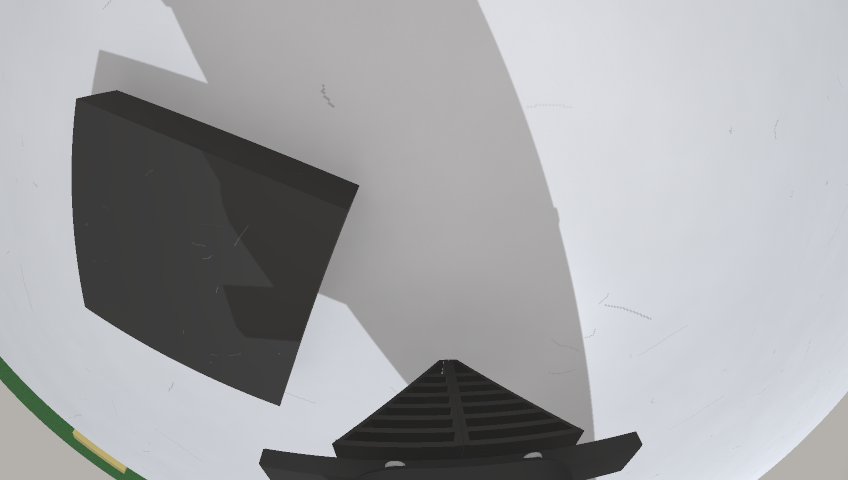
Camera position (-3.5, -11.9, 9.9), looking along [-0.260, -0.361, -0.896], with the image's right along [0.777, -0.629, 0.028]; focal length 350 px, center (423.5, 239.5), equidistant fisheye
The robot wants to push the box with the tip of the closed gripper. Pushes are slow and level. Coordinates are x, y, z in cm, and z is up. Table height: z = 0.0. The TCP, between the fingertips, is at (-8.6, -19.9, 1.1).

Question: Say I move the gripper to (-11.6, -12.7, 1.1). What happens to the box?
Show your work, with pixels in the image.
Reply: The push goes from (447, 365) to (240, 281).
In the image, it goes mostly left.
The center of mass is at (183, 258).
The push's line passes through the center of mass.
Pushing left, through the center of mass, slides it with almost no turn.
Answer: It slides along with almost no turn.
